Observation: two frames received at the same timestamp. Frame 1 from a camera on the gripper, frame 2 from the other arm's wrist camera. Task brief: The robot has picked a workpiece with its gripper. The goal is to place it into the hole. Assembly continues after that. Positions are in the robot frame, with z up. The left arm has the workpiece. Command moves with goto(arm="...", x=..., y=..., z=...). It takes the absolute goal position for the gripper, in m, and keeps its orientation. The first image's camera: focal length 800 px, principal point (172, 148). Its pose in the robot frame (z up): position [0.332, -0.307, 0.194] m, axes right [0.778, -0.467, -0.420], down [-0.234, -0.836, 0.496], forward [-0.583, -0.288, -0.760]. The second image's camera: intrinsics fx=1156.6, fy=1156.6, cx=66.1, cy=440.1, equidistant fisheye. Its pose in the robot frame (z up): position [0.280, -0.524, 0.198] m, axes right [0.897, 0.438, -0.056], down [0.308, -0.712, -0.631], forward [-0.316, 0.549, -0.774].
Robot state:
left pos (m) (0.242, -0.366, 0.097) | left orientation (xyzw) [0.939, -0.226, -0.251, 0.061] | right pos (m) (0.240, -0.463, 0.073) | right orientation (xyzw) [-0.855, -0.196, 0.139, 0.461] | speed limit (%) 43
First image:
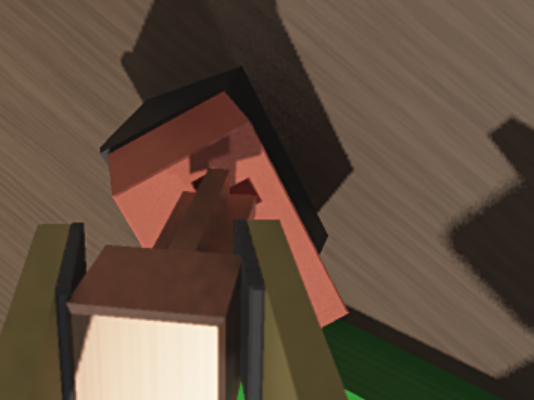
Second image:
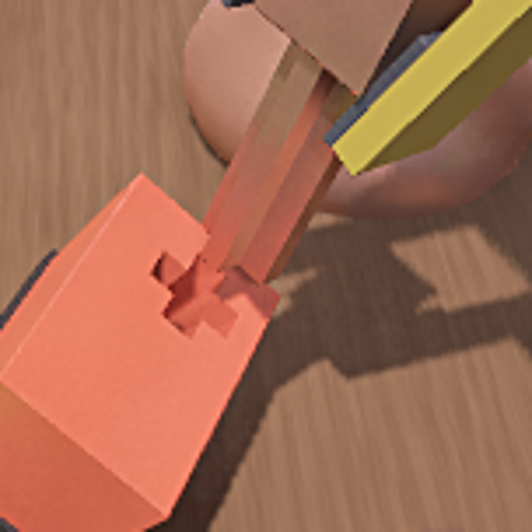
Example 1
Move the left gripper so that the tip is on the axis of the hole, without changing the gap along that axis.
goto(arm="left", x=0.242, y=-0.371, z=0.097)

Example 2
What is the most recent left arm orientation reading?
[0.939, -0.226, -0.251, 0.061]
